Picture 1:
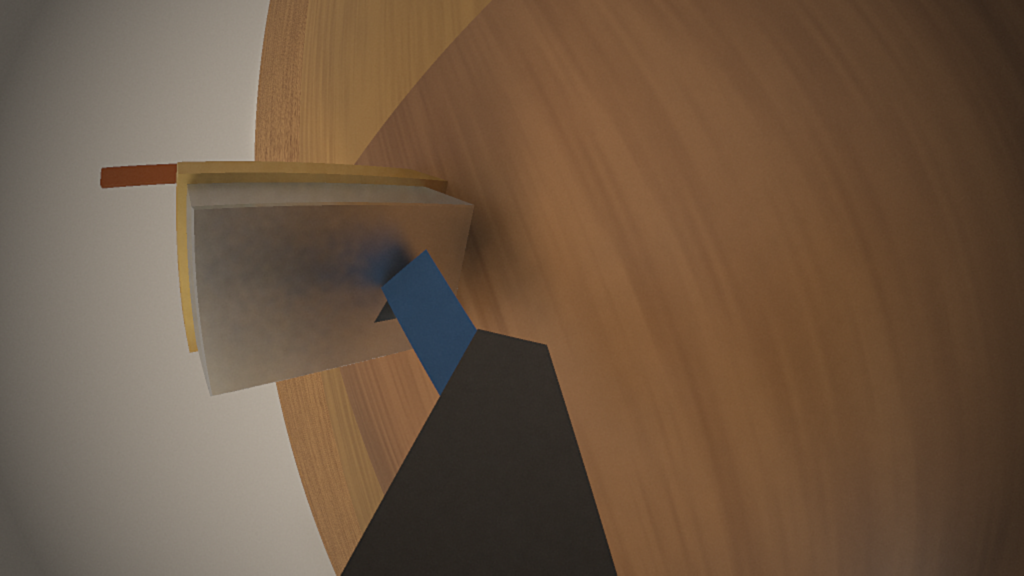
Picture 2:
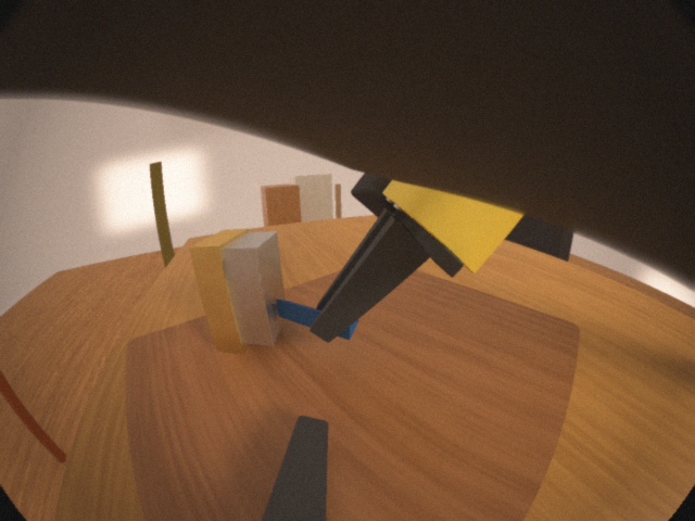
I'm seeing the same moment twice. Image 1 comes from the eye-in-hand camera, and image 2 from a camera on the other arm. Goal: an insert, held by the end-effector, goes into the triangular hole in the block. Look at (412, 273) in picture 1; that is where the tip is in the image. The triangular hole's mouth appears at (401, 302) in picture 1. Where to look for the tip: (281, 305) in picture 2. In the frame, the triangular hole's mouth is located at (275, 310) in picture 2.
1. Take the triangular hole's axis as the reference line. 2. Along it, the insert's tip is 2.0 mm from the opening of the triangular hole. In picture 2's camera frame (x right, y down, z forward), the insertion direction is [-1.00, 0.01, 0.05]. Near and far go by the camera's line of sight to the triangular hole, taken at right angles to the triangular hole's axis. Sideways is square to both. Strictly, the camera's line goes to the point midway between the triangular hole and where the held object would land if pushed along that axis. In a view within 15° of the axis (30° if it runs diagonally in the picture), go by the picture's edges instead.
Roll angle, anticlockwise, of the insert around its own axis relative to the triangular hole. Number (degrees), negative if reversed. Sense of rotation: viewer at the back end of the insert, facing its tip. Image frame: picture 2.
-1

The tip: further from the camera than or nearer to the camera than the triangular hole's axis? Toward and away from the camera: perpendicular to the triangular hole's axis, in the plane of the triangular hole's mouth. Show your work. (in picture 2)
Picture 2: tip at (281, 305), triangular hole at (275, 310)
Picture 1: tip at (412, 273), triangular hole at (401, 302)
Let g be the gap along the axis, d the offset away from picture 2's camera, and s the offset downward in picture 2
s ≈ -3.8 mm
In picture 2 it looks 4.4 mm out along the axis: 0.95 g + 0.32 d = 4.4
In picture 1 it looks -7.1 mm across the axis (down is positive): -0.99 d - 0.13 s = -7.1
Solving: g = 2.0 mm, d = 7.7 mm
Answer: Further

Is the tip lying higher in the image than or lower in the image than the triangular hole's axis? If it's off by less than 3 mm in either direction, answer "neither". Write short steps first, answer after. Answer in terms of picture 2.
Tip at (281, 305), triangular hole at (275, 310)
Gap along the axis ≈ 2.0 mm
Pushed straight in, it lands at (278, 305)
Its miss has a component of 5.3 px toward the top of the picture
Scale that way ≈ 1.42 px/mm
Offset = 5.3 / 1.42 = 3.7 mm
Answer: Higher

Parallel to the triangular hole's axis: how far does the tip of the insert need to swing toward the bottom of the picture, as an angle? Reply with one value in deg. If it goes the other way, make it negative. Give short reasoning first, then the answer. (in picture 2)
Tip at (281, 305)
50 mm back along its center line: (342, 324)
If it were straight, that would be at (351, 306)
The difference has a component of 17.0 px toward the bottom of the picture
At about 1.52 px/mm, that's 17.0 / 1.52 = 11.2 mm
Its back end leans asin(11.2 / 50) = 13° that way, so its tip points toward the top of the picture
Answer: 13

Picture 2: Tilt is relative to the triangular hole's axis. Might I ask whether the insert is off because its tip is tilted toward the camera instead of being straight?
No

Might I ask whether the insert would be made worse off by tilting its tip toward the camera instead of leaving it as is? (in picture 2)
No
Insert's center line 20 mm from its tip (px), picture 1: (452, 341)
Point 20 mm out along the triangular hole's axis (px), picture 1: (450, 340)
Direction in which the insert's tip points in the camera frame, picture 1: [-0.54, -0.75, 0.37]
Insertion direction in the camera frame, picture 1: [-0.72, -0.39, 0.58]
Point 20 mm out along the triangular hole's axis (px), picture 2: (303, 311)
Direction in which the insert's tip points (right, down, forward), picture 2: [-0.87, -0.14, 0.46]
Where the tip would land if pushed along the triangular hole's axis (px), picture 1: (407, 270)
